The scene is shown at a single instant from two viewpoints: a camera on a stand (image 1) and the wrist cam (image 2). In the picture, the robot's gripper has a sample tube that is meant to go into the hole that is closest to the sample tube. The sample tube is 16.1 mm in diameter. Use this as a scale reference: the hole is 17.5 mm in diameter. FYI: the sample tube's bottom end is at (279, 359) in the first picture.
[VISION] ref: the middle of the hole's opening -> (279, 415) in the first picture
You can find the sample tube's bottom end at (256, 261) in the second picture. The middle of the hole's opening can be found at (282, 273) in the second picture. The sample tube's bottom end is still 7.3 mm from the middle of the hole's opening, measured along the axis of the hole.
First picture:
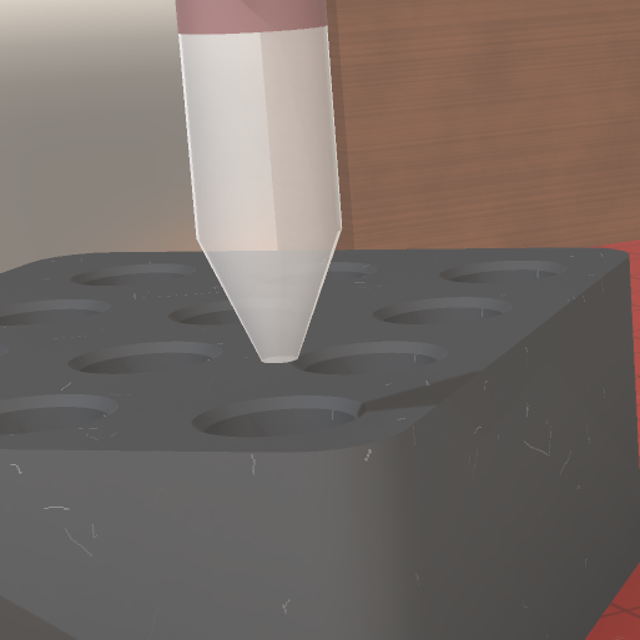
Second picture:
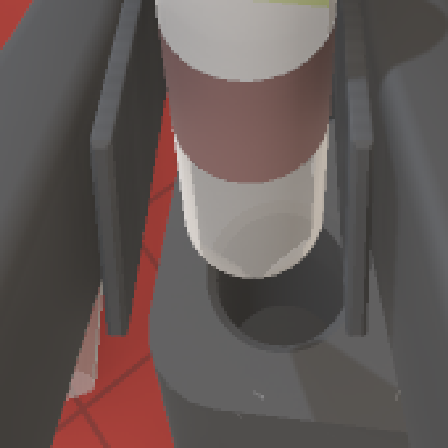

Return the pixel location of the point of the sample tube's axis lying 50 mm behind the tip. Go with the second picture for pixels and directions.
(248, 37)
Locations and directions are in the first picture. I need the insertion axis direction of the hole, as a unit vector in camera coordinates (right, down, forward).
[0.05, 0.98, 0.21]
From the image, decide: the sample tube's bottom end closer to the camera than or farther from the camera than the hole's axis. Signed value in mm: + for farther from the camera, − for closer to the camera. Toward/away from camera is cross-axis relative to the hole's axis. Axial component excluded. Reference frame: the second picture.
-1.4
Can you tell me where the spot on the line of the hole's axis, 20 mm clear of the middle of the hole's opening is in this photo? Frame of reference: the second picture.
(282, 203)
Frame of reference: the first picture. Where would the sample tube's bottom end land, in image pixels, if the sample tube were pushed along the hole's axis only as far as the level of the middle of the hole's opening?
(284, 422)
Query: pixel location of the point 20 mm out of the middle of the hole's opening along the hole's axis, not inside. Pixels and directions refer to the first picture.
(265, 244)
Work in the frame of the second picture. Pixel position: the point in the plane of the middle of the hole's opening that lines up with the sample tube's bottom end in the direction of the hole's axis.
(257, 284)
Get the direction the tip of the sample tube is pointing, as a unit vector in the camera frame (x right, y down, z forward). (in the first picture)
[0.05, 0.98, 0.20]
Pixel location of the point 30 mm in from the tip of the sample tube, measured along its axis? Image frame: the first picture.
(258, 93)
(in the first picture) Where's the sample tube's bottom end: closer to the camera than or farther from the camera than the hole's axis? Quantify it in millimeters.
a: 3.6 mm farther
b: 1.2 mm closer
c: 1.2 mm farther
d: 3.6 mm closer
d
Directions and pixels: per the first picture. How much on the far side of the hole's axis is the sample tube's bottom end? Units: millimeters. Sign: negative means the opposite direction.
-3.6
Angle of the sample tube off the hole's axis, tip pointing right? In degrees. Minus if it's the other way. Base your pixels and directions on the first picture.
0
